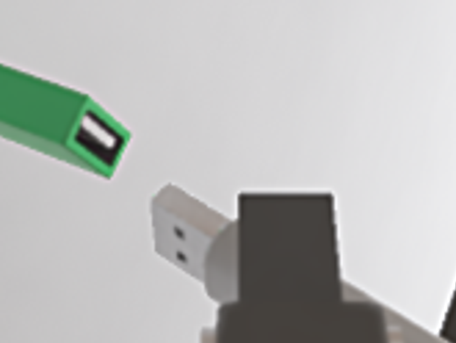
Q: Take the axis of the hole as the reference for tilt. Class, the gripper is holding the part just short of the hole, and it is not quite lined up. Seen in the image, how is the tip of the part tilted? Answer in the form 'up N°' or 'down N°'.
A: up 9°

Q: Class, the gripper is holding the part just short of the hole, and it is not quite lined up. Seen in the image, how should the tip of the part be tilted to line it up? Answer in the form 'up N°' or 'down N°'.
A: down 9°

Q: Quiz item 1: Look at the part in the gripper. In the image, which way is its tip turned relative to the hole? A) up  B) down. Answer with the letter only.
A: A

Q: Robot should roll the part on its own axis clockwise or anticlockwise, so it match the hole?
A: anticlockwise

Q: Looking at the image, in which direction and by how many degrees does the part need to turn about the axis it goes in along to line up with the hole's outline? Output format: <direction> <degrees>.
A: counterclockwise 30

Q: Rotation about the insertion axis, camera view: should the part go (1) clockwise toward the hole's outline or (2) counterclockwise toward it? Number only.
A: 2

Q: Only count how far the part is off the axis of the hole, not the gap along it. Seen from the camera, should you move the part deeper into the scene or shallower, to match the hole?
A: Shallower

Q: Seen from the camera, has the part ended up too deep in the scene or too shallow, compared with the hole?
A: Too deep

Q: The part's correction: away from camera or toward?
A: Toward the camera.

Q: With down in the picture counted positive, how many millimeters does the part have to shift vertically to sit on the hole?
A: -7.5 mm

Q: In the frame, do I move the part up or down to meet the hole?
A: up

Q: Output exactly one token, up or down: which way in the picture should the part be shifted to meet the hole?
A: up
